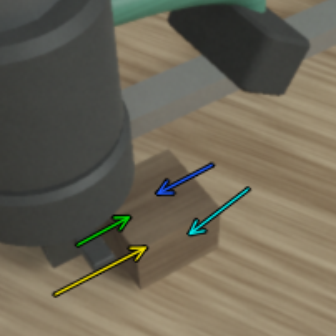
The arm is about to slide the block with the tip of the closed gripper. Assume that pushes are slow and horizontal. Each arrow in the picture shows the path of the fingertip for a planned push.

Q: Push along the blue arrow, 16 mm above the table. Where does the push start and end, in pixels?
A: From (212, 165) to (158, 193)

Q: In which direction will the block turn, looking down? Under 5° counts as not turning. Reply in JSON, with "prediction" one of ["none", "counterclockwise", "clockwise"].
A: {"prediction": "counterclockwise"}
